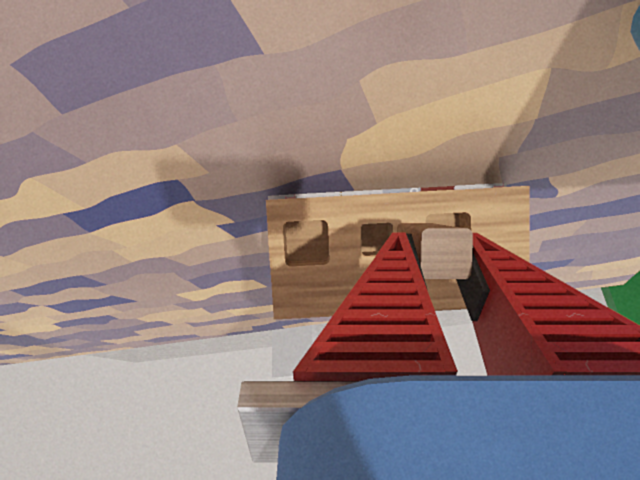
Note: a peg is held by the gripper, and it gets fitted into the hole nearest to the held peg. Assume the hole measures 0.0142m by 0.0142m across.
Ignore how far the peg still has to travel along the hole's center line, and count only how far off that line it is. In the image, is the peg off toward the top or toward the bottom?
Top
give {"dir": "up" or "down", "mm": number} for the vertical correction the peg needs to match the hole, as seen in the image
{"dir": "down", "mm": 2.2}
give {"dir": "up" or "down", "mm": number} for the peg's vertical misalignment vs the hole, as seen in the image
{"dir": "up", "mm": 2.2}
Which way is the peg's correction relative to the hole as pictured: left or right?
Left
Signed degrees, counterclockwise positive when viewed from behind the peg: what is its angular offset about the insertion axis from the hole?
-3
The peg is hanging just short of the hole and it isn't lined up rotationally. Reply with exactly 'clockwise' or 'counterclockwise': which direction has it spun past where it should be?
clockwise
